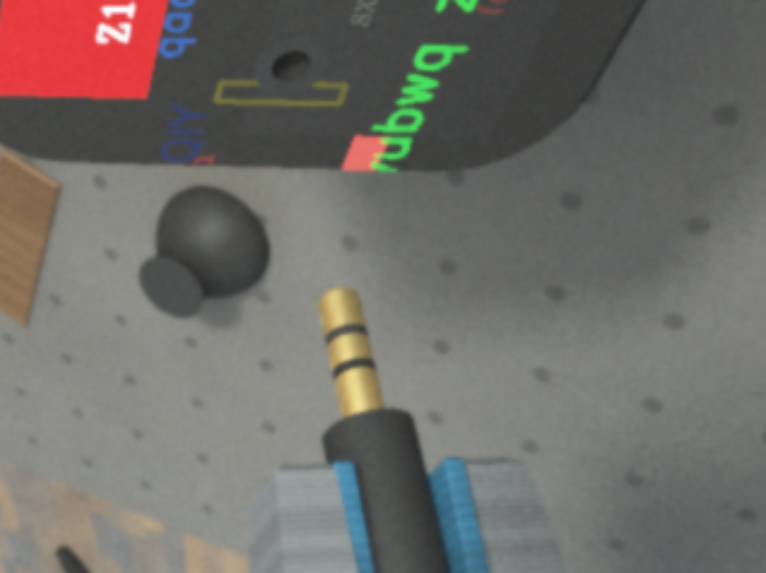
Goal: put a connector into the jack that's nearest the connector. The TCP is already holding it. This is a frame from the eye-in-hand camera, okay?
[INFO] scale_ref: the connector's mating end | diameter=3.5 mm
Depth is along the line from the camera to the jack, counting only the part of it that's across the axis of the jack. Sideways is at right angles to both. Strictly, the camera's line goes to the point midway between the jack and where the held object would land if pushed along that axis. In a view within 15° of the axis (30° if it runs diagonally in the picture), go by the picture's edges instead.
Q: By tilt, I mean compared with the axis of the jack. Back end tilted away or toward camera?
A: away
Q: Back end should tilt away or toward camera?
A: toward
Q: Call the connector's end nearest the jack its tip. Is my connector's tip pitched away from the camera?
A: No.
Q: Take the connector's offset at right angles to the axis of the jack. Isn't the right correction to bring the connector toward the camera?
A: No
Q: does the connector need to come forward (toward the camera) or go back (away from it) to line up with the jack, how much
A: back, 0.6 mm
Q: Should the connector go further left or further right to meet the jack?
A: left
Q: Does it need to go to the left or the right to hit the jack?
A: left
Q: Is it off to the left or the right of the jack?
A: right
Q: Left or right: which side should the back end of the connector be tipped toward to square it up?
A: Left
